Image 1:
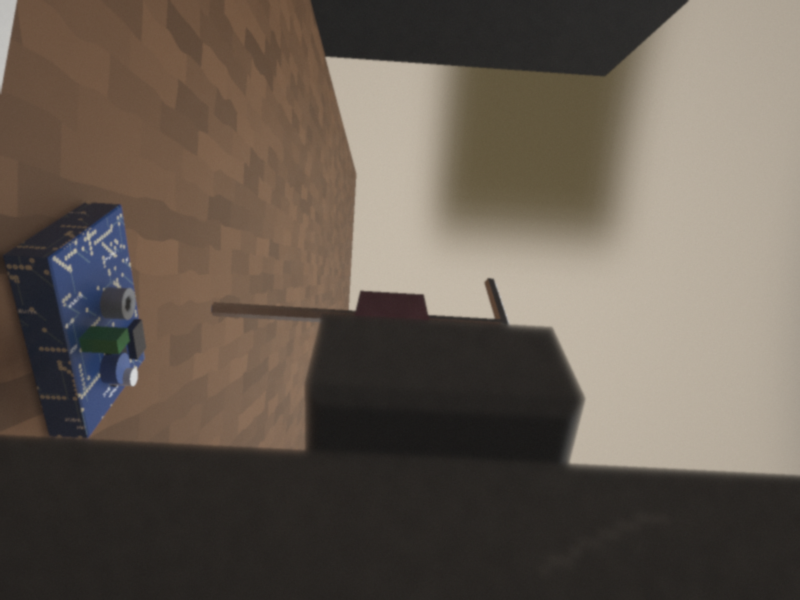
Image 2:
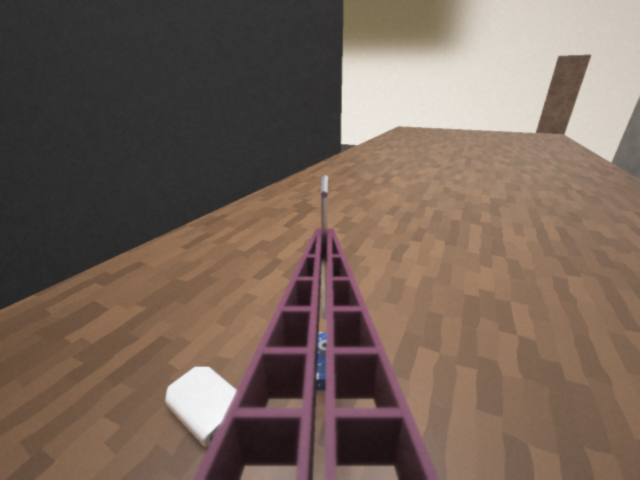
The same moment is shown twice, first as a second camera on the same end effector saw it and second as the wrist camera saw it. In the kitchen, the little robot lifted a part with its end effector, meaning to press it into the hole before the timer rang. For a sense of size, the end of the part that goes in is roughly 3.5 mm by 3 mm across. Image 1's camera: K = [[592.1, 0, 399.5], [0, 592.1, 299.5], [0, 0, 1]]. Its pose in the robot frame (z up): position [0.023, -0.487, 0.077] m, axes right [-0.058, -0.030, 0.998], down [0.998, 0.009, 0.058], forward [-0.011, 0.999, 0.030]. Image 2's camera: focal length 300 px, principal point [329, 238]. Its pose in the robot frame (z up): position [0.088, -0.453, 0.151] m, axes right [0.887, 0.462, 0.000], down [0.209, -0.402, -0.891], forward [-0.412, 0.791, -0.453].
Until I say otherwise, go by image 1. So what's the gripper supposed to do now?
It's lined up and straight, so slide it straight in.
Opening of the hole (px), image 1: [128, 303]
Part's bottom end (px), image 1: [212, 309]
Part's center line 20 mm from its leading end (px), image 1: [293, 313]
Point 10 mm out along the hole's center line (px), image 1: [169, 306]
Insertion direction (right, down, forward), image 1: [-1.00, -0.06, -0.03]
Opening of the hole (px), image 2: [325, 344]
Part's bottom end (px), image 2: [325, 318]
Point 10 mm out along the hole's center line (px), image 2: [324, 332]
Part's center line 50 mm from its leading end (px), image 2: [324, 238]
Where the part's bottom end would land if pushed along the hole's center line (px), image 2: [325, 344]
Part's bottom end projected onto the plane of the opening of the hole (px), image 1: [128, 304]
